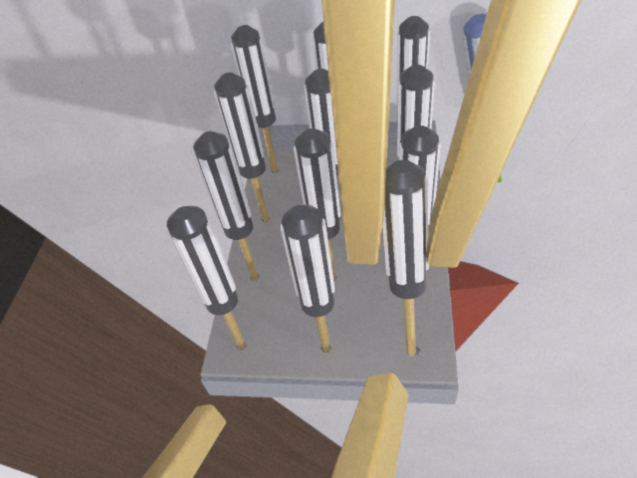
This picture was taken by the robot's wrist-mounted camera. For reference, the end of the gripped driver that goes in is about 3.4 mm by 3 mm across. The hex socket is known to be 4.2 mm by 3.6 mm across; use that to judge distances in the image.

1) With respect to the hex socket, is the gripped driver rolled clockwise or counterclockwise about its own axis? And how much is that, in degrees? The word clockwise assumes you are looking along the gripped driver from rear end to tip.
Hard to tell from this view: somewhere between 17° clockwise and 12° counterclockwise. I'd look again from closer, or from another side.
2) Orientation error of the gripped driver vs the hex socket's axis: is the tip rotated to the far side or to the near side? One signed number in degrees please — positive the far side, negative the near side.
-7
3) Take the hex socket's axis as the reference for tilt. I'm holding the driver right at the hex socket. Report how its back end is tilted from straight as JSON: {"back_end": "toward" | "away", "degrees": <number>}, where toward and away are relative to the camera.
{"back_end": "away", "degrees": 7}
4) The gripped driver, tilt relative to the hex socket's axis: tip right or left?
Right
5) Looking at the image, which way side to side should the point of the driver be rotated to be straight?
Left
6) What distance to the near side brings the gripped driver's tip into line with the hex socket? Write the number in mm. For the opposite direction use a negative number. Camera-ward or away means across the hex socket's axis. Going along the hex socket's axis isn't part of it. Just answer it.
-6.1
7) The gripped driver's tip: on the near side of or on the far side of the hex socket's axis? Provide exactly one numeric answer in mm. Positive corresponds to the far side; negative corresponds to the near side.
-6.1
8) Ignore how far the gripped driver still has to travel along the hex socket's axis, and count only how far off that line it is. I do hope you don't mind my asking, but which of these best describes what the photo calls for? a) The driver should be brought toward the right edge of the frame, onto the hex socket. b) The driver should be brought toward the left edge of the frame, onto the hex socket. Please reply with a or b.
a
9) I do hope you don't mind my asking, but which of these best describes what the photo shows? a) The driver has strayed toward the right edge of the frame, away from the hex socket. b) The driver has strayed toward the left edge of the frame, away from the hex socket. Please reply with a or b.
b
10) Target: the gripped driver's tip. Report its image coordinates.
(411, 352)
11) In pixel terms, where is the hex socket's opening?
(414, 350)
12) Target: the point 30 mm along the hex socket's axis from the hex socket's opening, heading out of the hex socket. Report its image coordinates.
(417, 307)
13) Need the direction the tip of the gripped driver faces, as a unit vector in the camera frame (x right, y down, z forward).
[0.14, 0.73, 0.67]
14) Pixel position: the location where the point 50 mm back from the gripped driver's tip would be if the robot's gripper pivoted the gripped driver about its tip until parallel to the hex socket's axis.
(416, 271)
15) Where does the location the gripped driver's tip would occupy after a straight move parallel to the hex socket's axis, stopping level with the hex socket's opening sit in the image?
(410, 364)
